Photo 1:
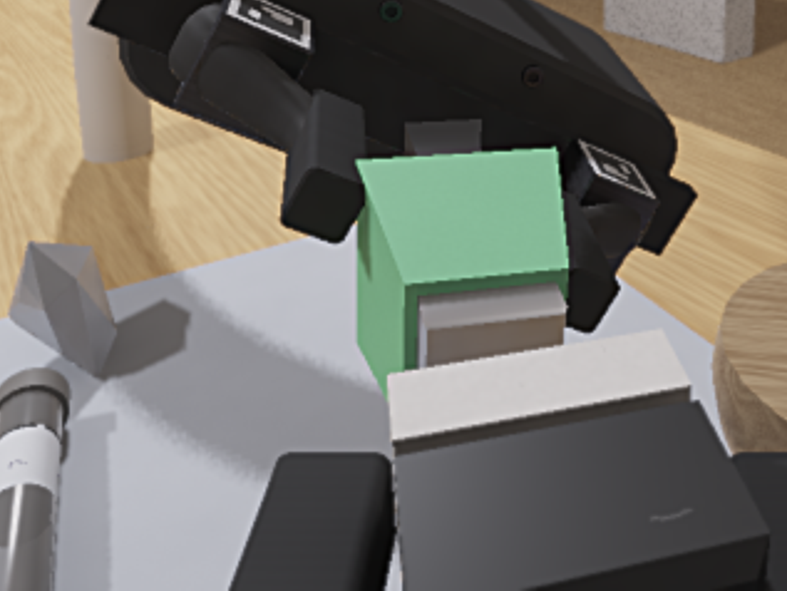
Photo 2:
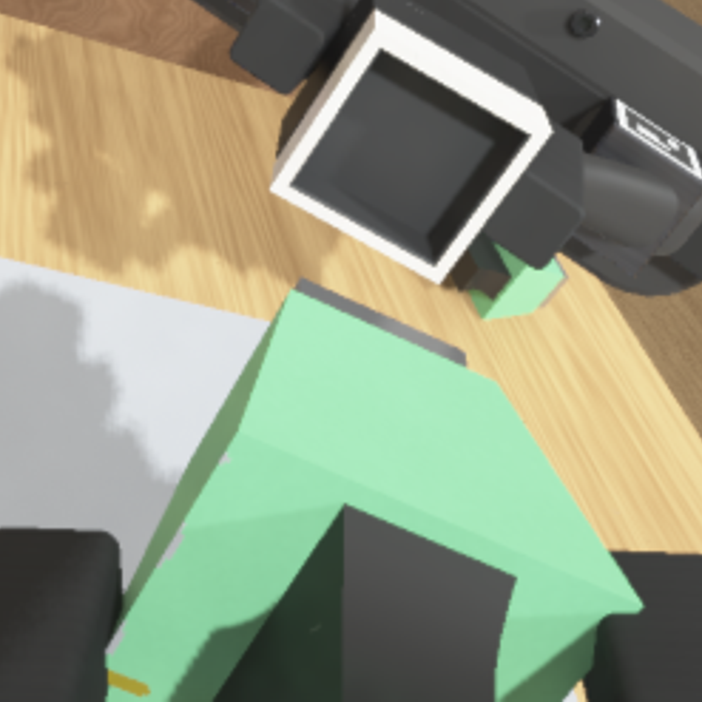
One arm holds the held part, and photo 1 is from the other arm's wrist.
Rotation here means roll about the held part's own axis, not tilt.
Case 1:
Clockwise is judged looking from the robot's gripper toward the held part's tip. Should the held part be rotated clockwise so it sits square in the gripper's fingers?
no
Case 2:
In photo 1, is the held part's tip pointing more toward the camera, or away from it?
toward
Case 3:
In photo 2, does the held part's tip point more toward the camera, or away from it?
away
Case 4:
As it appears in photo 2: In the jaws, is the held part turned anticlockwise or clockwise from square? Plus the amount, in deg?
clockwise, 27°
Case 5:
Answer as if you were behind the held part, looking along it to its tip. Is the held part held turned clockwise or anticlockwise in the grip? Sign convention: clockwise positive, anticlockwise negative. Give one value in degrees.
27
